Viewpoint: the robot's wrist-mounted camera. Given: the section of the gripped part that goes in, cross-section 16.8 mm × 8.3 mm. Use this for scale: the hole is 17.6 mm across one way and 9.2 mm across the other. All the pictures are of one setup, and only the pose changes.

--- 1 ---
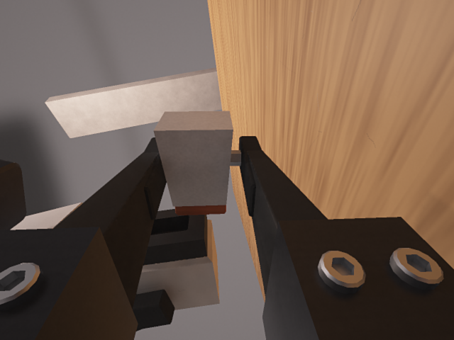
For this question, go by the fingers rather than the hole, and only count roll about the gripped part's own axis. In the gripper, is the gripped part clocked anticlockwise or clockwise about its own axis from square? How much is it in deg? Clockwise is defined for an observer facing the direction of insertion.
0.0 degrees

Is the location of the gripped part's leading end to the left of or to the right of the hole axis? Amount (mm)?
right, 14.0 mm

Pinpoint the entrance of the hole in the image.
[163, 225]

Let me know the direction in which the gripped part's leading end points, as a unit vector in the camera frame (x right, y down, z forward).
[-0.01, 0.85, 0.52]

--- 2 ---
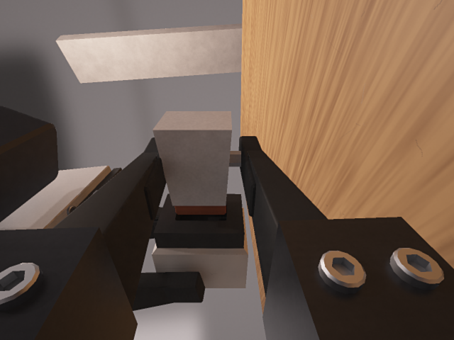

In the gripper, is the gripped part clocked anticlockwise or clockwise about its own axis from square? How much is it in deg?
clockwise, 2.9 degrees

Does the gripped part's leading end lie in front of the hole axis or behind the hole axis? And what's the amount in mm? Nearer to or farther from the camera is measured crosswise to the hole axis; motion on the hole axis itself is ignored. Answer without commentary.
behind, 0.1 mm

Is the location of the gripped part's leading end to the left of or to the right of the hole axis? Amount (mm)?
right, 0.1 mm

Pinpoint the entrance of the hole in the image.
[201, 211]

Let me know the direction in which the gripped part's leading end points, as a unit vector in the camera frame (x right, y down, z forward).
[0.00, 0.85, 0.52]

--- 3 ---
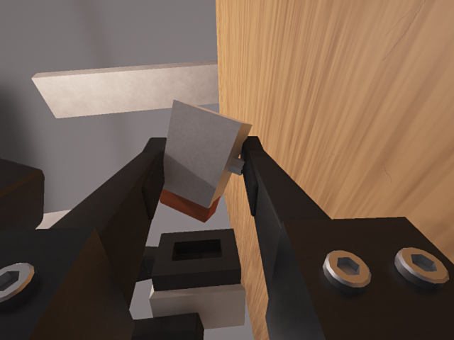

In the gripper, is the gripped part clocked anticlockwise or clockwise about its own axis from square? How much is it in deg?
clockwise, 20.2 degrees

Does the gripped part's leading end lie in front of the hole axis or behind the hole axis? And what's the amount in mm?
in front, 0.5 mm

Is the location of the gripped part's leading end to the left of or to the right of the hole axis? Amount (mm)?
left, 2.2 mm

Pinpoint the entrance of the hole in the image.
[197, 249]

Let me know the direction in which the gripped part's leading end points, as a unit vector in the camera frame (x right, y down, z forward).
[-0.31, 0.92, 0.25]

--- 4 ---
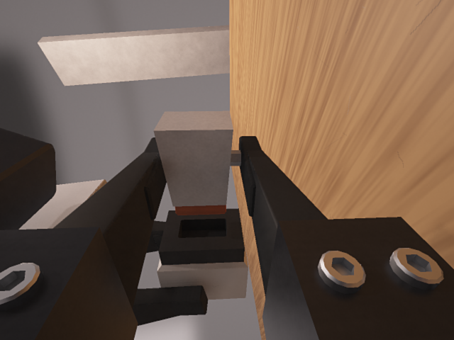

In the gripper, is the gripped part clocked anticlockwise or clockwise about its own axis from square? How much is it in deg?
0.0 degrees

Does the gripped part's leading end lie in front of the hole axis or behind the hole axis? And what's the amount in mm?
0.0 mm

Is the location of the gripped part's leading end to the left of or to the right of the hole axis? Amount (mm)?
0.0 mm

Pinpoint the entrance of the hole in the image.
[203, 227]

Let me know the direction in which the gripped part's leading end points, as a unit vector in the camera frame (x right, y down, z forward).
[-0.01, 0.85, 0.52]

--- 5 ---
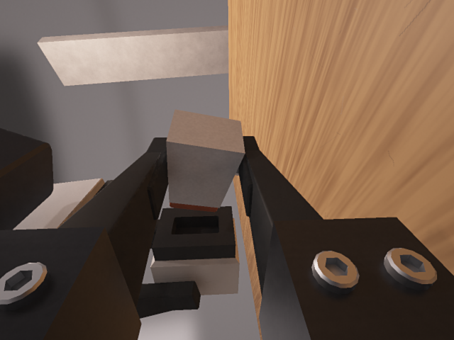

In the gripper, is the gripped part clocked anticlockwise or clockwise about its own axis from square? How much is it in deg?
clockwise, 1.3 degrees

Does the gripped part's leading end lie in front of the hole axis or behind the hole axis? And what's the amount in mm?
behind, 1.9 mm

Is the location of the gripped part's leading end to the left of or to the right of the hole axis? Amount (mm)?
right, 0.2 mm

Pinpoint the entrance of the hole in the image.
[195, 224]

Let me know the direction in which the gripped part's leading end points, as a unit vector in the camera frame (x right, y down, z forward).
[-0.21, 0.71, 0.67]

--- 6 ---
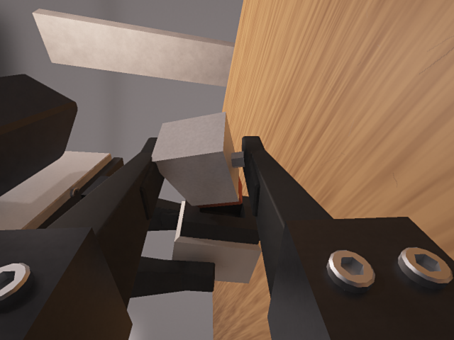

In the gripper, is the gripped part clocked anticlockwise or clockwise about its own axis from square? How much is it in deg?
clockwise, 5.3 degrees

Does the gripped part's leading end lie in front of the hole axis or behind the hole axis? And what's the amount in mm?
in front, 0.3 mm

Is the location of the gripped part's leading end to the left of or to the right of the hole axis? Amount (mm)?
left, 1.7 mm

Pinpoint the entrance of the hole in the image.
[222, 207]

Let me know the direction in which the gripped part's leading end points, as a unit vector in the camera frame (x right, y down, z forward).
[0.25, 0.61, 0.75]
